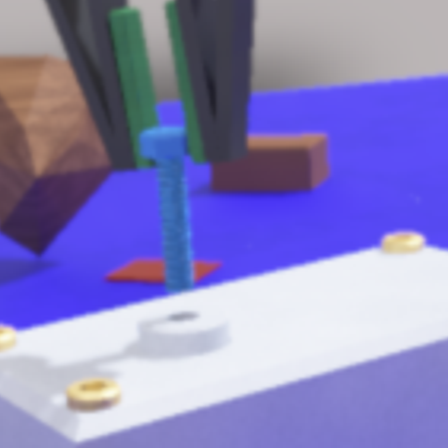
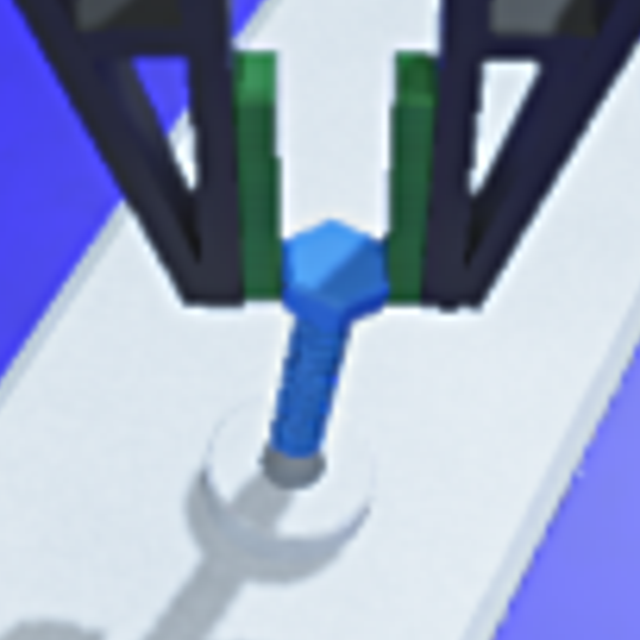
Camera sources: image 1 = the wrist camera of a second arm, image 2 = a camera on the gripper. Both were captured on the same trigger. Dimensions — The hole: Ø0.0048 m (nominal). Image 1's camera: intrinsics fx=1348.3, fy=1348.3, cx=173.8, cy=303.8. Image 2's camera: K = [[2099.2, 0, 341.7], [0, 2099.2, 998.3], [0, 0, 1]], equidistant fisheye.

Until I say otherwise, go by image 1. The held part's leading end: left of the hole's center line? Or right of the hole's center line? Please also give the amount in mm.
0 mm
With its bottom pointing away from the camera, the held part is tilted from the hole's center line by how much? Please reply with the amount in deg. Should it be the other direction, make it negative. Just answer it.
0
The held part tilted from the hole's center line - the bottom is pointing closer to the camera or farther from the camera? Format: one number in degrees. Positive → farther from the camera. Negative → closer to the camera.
0
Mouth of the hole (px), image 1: [182, 316]
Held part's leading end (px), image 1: [179, 289]
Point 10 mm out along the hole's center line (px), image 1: [176, 243]
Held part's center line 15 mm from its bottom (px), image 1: [171, 178]
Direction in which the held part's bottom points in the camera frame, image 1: [0.07, 0.96, 0.27]
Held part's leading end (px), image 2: [297, 436]
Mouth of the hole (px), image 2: [292, 461]
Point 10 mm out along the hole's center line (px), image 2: [308, 386]
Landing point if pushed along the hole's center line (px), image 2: [291, 462]
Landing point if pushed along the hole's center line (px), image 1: [182, 316]
